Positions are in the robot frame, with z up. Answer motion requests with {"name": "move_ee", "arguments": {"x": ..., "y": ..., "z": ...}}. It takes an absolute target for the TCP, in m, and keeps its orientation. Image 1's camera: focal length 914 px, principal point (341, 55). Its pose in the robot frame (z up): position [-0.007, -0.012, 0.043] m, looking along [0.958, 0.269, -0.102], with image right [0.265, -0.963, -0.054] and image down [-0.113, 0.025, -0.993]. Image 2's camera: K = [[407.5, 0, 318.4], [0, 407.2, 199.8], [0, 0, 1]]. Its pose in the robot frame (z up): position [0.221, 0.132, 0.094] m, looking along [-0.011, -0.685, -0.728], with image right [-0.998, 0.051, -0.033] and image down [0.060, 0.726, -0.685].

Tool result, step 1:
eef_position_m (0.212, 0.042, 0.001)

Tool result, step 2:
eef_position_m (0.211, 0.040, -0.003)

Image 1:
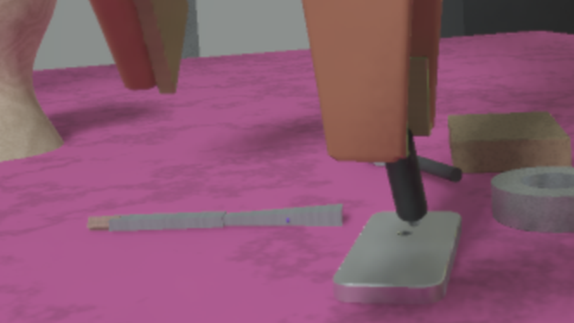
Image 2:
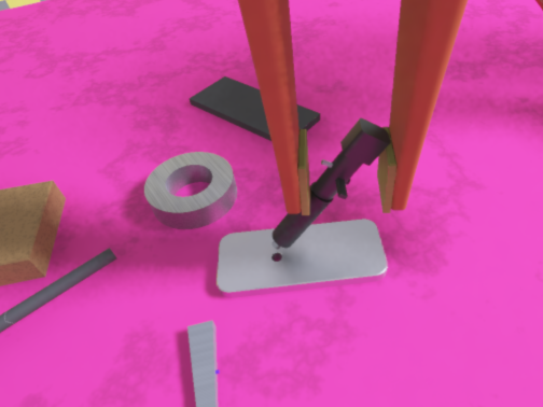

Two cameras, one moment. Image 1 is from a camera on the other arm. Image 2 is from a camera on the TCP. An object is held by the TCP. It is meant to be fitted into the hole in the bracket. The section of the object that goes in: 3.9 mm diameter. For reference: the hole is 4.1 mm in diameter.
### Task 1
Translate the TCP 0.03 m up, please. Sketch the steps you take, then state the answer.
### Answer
Now at (0.211, 0.040, -0.003)
Move by (0.000, 0.000, 0.030)
x: 0.211 + 0.000 = 0.211
y: 0.040 + 0.000 = 0.040
z: -0.003 + 0.030 = 0.027
Final answer: {"name": "move_ee", "arguments": {"x": 0.211, "y": 0.040, "z": 0.027}}

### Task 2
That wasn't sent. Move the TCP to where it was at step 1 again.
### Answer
{"name": "move_ee", "arguments": {"x": 0.212, "y": 0.042, "z": 0.001}}
